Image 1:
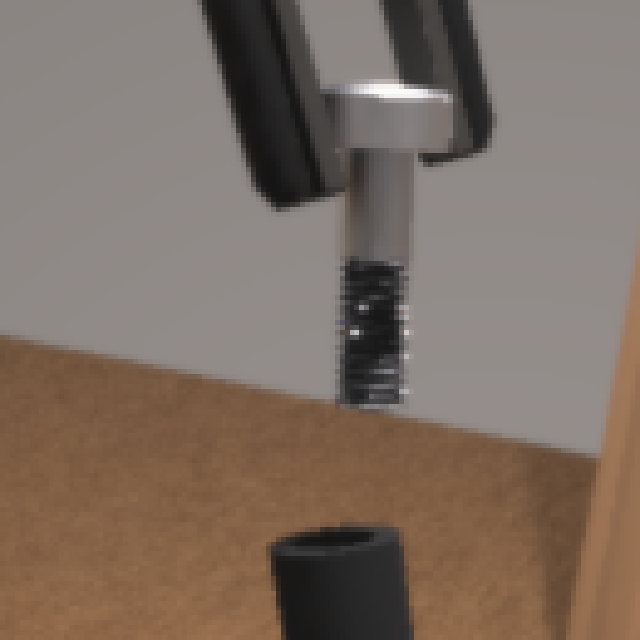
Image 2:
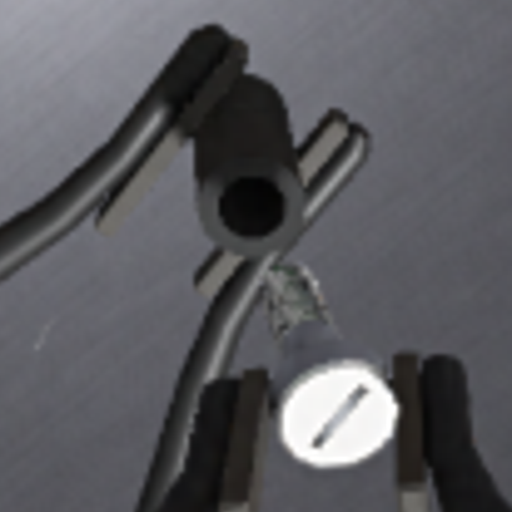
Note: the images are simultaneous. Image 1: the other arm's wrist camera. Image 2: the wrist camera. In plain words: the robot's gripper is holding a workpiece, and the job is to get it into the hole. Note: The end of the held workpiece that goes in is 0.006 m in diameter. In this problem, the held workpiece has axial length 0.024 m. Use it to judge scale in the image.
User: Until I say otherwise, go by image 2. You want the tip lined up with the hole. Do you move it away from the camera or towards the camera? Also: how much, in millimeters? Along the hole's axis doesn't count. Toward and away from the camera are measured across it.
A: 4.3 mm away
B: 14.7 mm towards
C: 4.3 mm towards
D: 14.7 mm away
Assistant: C
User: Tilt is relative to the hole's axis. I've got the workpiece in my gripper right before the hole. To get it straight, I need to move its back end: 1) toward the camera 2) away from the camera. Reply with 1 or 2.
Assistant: 1
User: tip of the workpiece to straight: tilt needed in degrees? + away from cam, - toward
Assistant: +6°
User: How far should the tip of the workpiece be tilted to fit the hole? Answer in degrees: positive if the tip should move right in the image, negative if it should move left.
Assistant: +7°
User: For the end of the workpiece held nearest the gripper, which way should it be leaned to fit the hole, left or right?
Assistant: left
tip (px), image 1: [369, 405]
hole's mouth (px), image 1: [334, 539]
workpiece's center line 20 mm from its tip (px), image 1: [377, 139]
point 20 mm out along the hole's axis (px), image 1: [299, 292]
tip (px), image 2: [285, 287]
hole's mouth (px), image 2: [252, 208]
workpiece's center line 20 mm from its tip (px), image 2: [330, 395]
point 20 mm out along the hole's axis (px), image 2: [264, 290]
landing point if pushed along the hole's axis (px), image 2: [278, 243]
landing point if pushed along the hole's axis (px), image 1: [386, 538]
